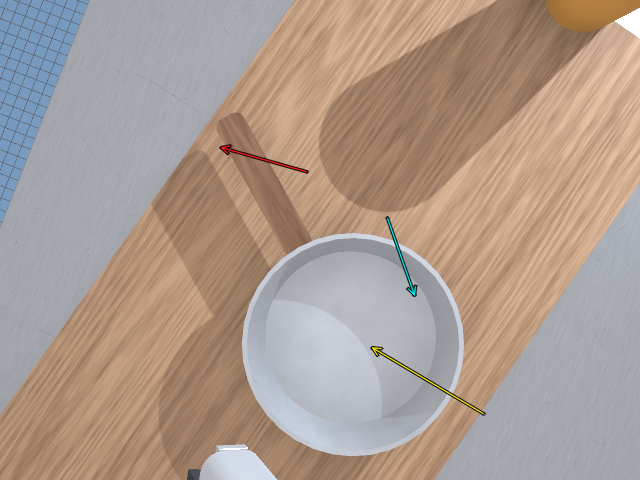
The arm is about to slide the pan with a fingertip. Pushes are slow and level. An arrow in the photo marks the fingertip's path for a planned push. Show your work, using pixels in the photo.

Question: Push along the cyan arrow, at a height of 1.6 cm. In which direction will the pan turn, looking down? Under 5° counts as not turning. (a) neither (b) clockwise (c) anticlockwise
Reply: Center of mass: (345, 329)
Path: (387, 217) to (414, 294)
Looking along the push, its line passes 5.7 cm left of the center of mass.
Pushing on the left turns it clockwise.
Answer: b
